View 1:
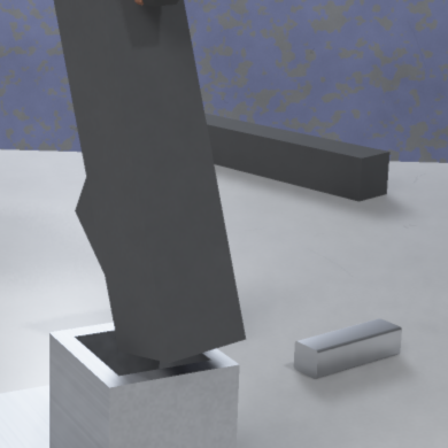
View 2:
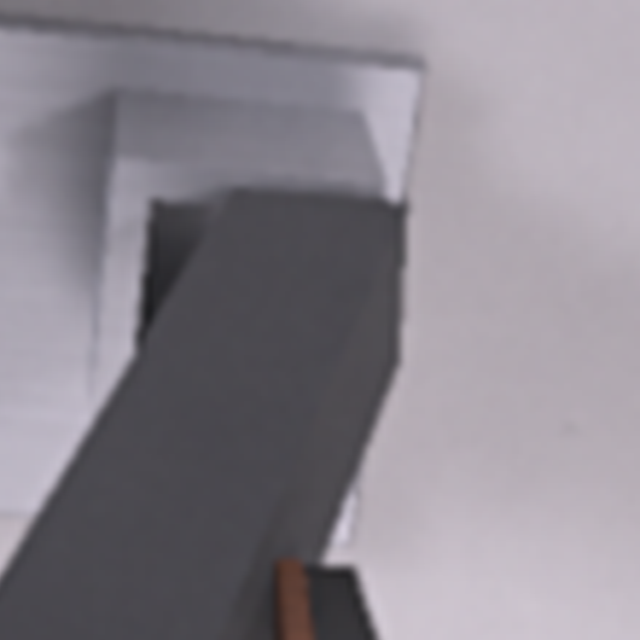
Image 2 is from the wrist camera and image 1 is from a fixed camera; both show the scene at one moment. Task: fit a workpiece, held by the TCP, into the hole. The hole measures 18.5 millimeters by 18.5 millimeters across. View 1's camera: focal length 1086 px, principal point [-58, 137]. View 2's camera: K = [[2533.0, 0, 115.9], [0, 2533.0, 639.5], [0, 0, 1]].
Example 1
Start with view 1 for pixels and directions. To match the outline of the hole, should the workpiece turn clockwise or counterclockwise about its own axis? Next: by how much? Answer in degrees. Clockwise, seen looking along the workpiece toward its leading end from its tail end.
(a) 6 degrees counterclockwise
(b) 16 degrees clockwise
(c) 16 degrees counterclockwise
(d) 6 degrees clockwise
d
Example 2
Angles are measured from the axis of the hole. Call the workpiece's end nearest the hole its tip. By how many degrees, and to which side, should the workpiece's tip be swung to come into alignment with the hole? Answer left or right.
11 degrees, left
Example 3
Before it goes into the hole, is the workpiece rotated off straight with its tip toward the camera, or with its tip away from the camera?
It's rotated with its tip toward the camera.
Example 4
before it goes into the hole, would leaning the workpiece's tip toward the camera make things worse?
yes
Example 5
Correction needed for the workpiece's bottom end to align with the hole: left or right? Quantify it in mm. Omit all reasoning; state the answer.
Left, 7.1 mm
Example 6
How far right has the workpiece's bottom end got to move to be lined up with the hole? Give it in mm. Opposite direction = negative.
-7.1
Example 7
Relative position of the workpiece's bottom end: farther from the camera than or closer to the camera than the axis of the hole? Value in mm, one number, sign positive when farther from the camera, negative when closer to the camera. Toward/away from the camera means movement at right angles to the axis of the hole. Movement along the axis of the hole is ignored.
-4.1
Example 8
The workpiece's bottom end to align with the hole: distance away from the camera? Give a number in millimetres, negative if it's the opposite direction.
4.1
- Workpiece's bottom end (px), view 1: [181, 345]
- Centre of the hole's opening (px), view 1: [140, 347]
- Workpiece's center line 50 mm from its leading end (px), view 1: [130, 69]
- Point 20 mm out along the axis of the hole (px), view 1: [142, 244]
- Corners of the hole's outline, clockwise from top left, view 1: [73, 336], [160, 322], [211, 359], [118, 376]
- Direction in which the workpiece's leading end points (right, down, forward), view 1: [0.18, 0.98, 0.01]
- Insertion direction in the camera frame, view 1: [0.02, 0.98, 0.22]
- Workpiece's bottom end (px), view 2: [318, 276]
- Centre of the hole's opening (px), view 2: [236, 301]
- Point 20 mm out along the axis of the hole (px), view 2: [245, 378]
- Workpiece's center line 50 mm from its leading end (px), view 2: [198, 522]
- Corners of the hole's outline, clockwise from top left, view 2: [149, 198], [346, 217], [319, 401], [129, 383]
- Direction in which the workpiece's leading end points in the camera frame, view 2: [0.25, -0.50, 0.83]
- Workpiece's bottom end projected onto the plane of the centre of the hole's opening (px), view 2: [316, 266]
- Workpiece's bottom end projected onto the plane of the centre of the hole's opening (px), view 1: [180, 359]
